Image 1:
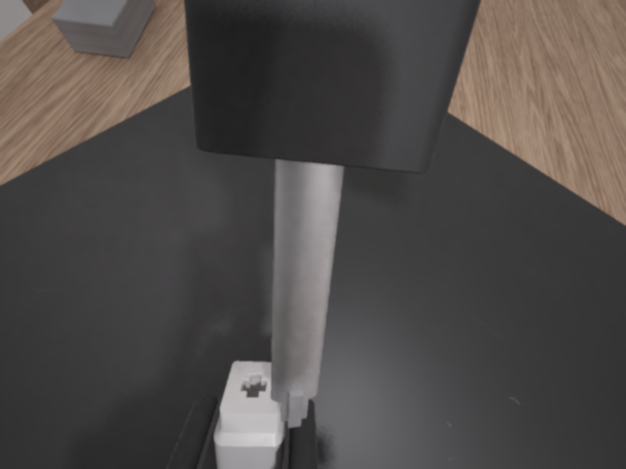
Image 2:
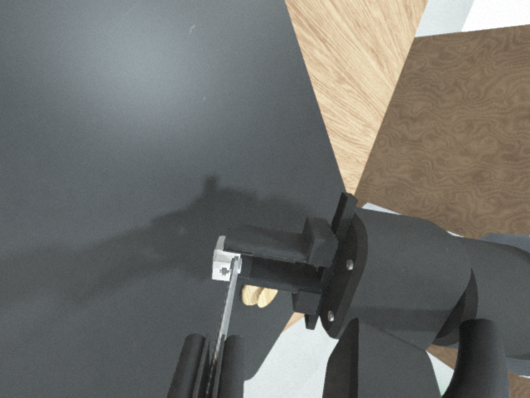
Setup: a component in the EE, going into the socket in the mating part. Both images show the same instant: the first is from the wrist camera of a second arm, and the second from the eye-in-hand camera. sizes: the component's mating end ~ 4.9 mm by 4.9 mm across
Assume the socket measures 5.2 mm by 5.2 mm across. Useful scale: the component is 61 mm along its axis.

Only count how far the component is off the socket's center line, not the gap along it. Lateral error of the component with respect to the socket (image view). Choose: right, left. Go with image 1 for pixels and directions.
Right
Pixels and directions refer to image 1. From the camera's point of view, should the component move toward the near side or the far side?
Toward the far side.
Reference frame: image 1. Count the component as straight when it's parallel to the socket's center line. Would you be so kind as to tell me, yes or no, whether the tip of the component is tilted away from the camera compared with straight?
No
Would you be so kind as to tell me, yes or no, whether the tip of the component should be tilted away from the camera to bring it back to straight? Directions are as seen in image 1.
Yes
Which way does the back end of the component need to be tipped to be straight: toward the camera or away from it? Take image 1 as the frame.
The back end needs to be tipped toward the camera.
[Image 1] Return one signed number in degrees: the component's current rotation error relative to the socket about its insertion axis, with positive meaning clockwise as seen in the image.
-8
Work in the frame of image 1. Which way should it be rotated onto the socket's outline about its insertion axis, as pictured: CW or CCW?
CW
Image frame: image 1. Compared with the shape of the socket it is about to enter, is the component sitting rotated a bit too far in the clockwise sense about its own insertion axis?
No
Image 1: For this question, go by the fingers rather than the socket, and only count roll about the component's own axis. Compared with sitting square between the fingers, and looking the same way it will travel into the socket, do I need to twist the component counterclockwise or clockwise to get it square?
clockwise
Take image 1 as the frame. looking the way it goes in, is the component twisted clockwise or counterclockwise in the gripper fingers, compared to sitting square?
counterclockwise
